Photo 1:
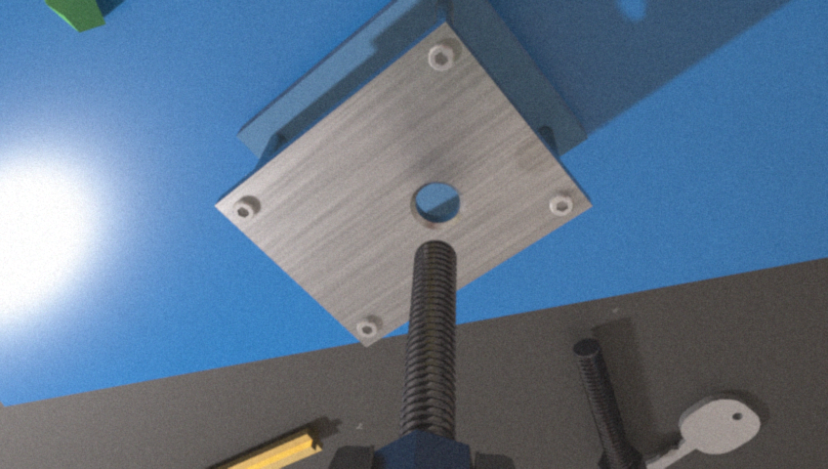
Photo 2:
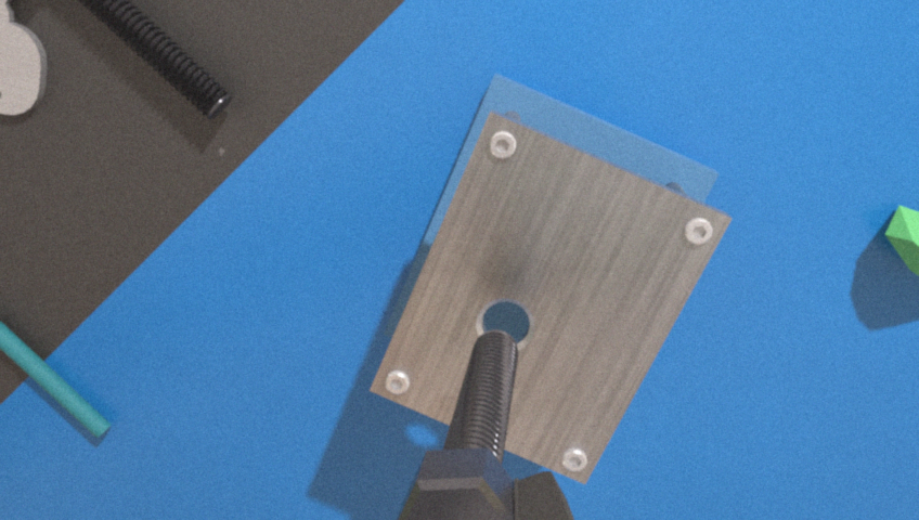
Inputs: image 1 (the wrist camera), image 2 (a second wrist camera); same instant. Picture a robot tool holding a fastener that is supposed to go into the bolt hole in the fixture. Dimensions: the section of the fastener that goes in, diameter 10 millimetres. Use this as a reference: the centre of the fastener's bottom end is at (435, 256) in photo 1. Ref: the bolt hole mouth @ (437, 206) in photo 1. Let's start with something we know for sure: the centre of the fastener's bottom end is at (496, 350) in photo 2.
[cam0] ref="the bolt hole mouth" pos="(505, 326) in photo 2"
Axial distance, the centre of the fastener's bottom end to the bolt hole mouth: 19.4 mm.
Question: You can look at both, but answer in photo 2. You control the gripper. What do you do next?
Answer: Shift the fastener 1 mm right and 2 mm away from the camera. Then slide it straight in.
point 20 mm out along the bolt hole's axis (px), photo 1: (435, 249)
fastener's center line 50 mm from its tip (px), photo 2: (470, 465)
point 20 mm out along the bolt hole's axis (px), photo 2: (500, 360)
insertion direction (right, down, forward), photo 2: [0.11, -0.29, 0.95]
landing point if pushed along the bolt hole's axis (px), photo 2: (501, 318)
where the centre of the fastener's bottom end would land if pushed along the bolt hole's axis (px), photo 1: (437, 213)

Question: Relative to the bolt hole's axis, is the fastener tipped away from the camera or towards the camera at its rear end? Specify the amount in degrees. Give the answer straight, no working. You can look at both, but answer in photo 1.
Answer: away, 2 degrees
